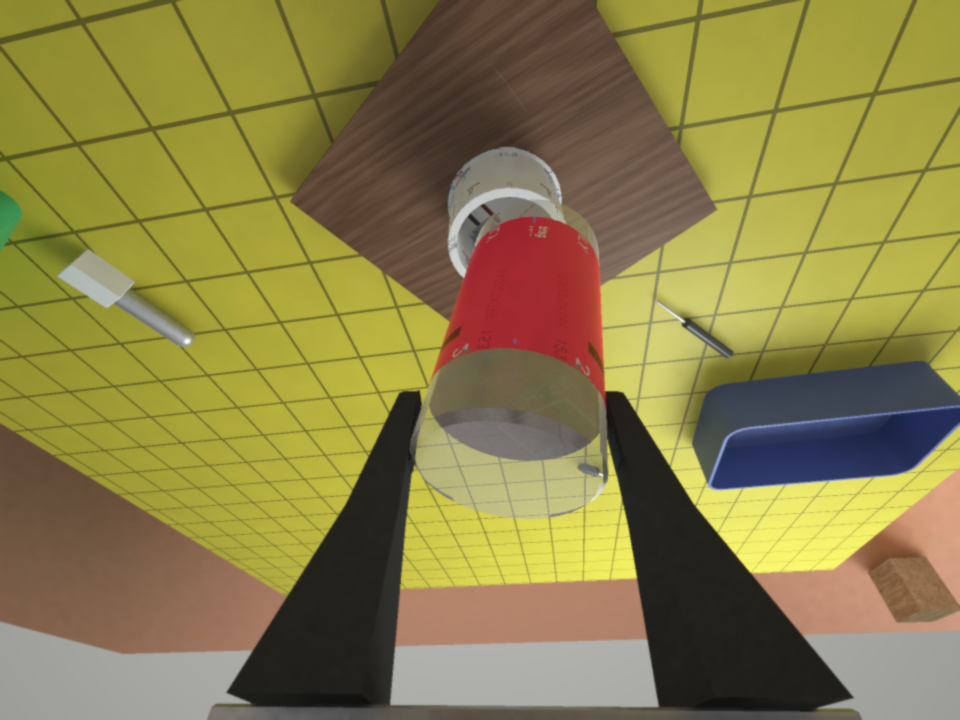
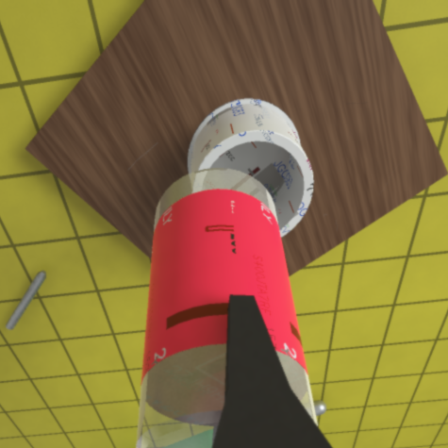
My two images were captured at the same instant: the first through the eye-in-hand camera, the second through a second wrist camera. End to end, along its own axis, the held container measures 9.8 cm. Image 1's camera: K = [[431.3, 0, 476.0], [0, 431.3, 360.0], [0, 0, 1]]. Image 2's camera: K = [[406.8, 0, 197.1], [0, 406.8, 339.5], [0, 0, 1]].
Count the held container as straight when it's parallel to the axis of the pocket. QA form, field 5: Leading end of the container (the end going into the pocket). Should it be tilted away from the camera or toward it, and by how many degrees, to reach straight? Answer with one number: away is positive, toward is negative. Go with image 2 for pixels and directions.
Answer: 9°
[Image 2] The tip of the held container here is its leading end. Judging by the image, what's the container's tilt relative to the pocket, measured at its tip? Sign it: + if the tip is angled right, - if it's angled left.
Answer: 3°
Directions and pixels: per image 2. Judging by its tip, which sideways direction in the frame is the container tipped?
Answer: Right
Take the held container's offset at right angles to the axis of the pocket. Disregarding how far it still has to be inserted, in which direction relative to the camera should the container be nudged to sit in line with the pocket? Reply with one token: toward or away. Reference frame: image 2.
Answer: away
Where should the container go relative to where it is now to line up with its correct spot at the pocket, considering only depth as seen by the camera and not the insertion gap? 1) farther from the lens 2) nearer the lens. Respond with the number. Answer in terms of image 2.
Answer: 1
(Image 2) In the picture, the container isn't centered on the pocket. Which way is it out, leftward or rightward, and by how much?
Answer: Leftward, 18.2 mm
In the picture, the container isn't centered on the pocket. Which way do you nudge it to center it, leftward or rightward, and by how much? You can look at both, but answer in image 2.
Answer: Rightward, 18.2 mm
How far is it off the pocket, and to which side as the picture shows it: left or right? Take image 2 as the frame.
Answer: 18.2 mm to the left
